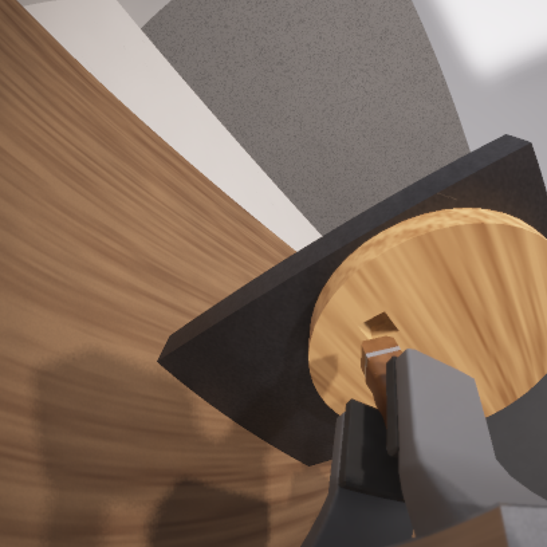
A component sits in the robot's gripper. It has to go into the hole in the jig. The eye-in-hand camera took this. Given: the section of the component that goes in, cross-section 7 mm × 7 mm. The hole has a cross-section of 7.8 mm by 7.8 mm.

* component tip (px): (373, 346)
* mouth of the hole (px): (378, 328)
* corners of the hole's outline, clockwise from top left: (357, 325), (384, 311), (399, 330), (372, 344)
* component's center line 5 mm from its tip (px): (382, 363)
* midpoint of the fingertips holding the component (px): (401, 394)
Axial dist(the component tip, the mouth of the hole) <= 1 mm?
no
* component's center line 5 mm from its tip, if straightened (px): (376, 363)
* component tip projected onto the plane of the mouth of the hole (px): (368, 315)
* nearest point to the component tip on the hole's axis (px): (384, 360)
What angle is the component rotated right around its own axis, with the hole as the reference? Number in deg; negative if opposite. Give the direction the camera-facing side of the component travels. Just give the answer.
32
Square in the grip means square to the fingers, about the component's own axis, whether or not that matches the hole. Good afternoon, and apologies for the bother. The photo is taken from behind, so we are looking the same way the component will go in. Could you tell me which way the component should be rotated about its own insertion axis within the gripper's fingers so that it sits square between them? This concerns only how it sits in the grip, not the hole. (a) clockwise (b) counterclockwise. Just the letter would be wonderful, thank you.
a
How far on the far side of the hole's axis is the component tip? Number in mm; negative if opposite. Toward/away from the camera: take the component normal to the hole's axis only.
-5
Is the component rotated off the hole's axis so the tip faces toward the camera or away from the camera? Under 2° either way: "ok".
toward
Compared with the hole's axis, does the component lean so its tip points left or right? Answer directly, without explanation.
left
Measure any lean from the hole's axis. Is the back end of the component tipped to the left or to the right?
right
